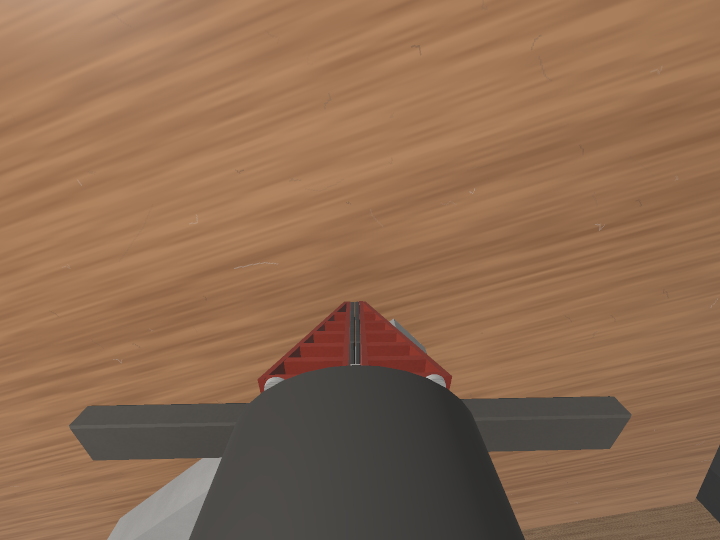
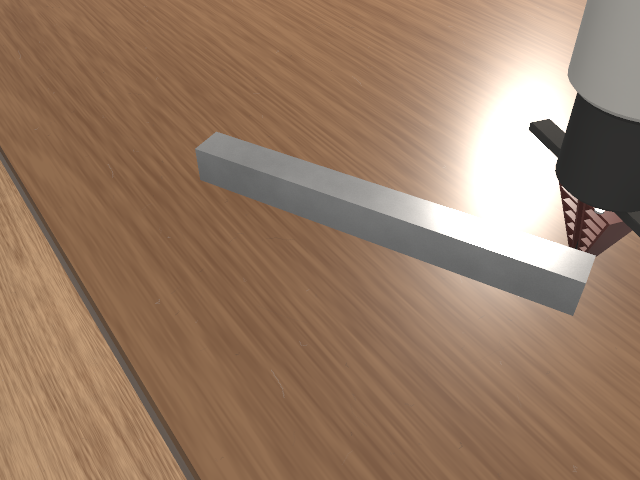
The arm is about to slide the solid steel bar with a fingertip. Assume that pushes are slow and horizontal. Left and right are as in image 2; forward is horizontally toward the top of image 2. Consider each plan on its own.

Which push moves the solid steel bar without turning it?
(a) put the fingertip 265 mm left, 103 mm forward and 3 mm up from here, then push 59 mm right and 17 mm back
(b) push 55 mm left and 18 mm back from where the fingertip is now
(a)

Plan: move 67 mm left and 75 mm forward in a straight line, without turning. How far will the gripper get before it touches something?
All the way

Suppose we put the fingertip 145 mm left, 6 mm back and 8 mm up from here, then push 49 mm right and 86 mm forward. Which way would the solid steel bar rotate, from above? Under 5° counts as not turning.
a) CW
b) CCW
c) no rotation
a

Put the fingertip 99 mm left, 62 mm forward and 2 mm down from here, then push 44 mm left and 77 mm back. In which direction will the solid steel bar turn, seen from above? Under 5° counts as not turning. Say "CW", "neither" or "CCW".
CW

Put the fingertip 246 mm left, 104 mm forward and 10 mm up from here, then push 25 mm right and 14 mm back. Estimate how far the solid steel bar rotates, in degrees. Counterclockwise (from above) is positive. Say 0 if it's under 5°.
0

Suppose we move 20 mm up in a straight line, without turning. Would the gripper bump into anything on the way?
No

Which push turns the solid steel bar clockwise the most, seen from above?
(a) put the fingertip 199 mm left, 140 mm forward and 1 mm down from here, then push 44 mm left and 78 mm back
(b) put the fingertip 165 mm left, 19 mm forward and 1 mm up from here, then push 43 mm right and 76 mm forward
(b)
